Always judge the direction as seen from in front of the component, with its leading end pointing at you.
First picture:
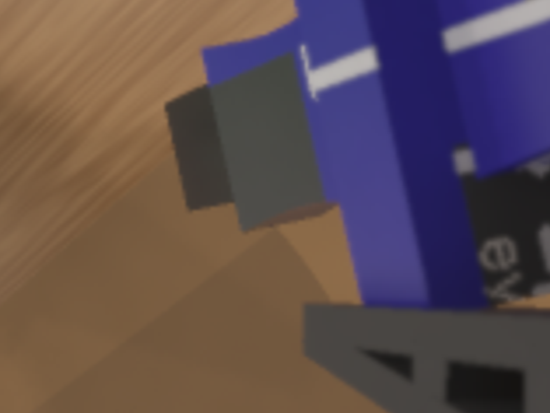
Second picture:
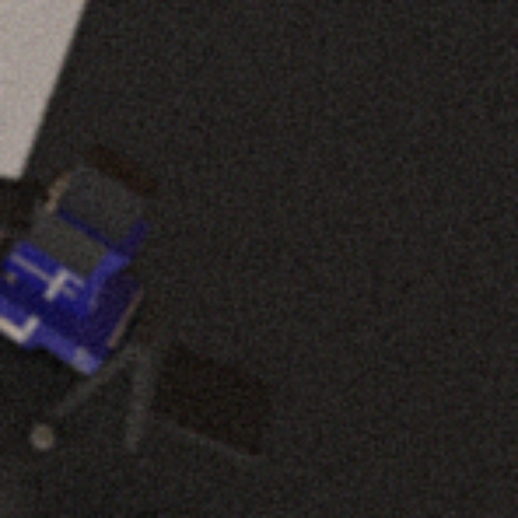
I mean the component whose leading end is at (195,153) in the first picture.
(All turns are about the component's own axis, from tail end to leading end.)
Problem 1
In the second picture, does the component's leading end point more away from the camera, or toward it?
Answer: Toward

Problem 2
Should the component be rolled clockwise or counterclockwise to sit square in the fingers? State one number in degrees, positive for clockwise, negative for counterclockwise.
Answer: -12.4
